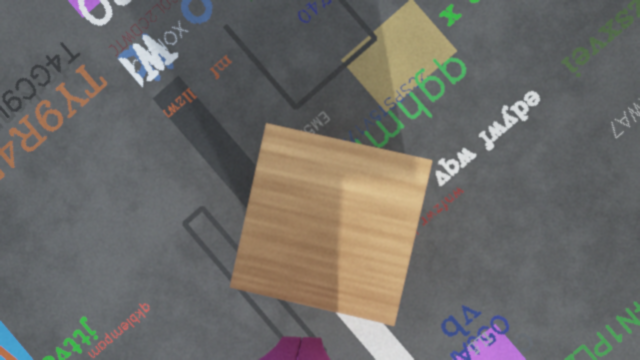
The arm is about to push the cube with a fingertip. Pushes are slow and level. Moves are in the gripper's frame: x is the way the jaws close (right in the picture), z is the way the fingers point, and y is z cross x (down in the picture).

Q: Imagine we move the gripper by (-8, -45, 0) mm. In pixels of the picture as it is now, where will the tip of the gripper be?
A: (280, 200)

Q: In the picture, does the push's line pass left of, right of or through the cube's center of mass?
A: Left of it

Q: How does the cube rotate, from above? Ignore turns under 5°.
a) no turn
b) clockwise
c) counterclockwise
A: b

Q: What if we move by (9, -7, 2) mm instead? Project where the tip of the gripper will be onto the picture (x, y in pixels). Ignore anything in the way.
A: (331, 320)

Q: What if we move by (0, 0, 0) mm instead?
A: (300, 345)
